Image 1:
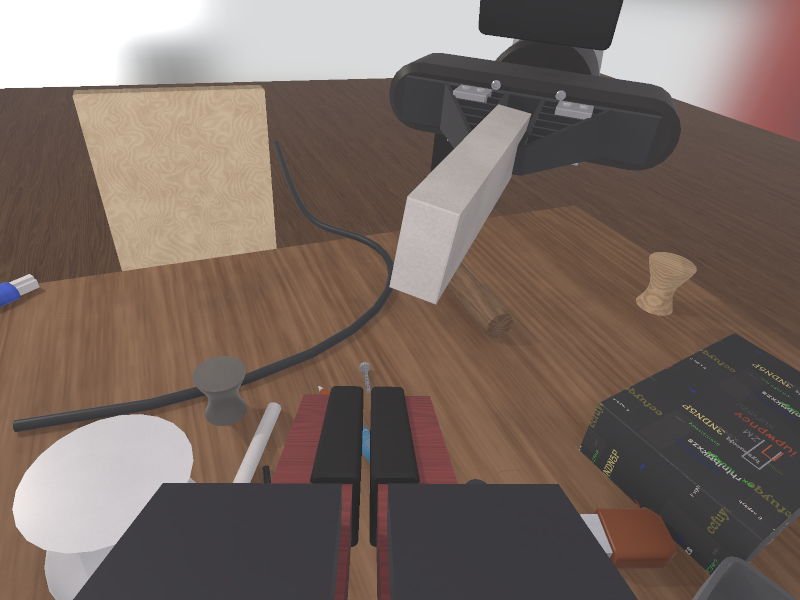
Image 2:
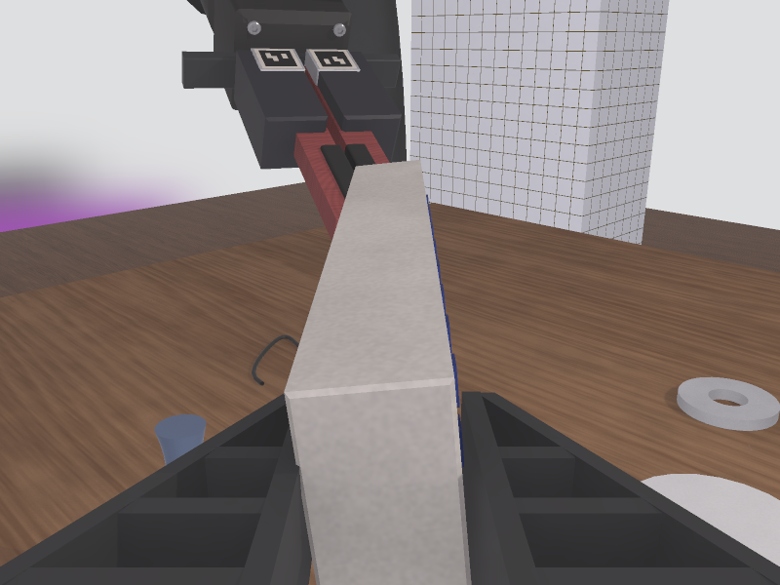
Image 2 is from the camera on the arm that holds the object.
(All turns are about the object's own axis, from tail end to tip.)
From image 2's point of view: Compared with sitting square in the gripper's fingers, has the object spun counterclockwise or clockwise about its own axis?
counterclockwise

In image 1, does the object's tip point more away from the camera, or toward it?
toward
